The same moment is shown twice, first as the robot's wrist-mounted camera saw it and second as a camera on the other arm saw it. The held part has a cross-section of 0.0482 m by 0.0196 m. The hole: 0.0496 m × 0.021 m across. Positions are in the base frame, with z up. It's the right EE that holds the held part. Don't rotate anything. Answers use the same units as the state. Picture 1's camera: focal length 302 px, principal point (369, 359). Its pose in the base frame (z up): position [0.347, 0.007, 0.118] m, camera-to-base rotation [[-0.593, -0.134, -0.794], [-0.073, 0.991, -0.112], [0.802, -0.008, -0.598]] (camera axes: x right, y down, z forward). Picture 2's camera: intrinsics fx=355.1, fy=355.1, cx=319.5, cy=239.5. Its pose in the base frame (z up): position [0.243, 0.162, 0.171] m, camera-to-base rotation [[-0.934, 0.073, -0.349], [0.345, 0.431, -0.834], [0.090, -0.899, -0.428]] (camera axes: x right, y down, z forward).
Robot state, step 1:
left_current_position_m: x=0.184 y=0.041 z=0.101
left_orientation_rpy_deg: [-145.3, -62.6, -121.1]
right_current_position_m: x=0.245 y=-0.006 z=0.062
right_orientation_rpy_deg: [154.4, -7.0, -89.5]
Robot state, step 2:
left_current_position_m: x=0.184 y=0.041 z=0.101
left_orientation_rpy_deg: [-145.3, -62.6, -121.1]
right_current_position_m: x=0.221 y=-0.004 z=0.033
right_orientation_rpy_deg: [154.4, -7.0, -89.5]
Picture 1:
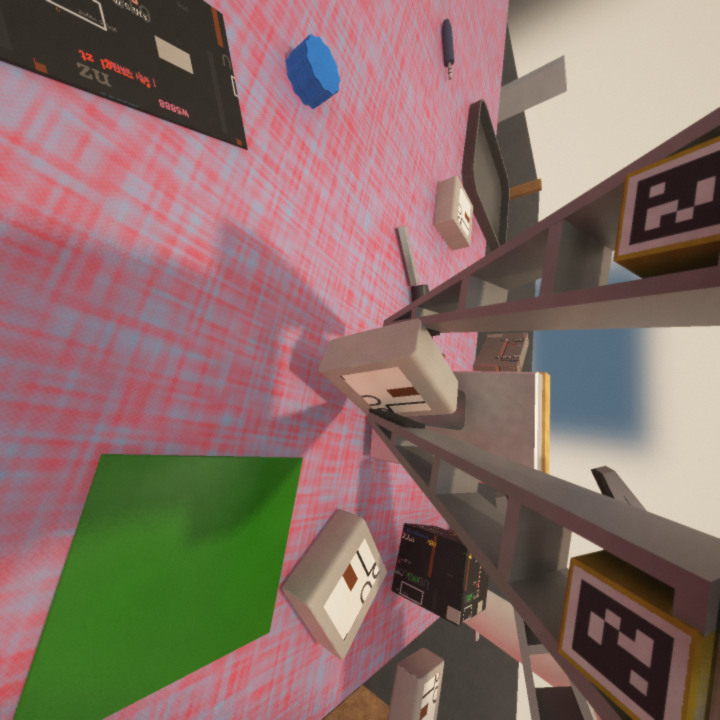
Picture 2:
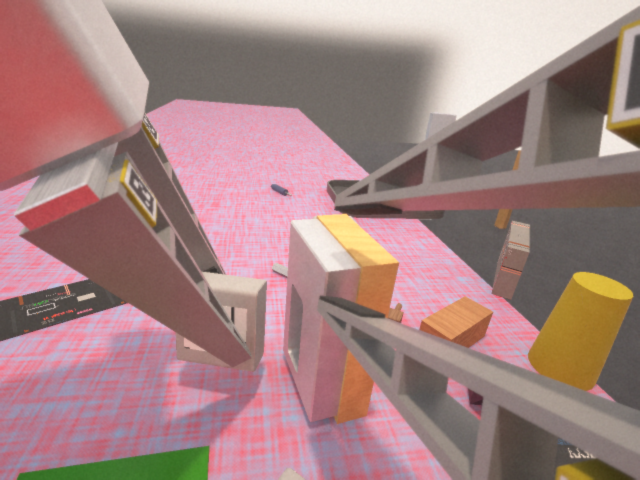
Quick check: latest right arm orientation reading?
[154.4, -7.0, -89.5]

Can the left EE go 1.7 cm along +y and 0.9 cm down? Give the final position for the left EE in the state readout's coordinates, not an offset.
x=0.184 y=0.058 z=0.092
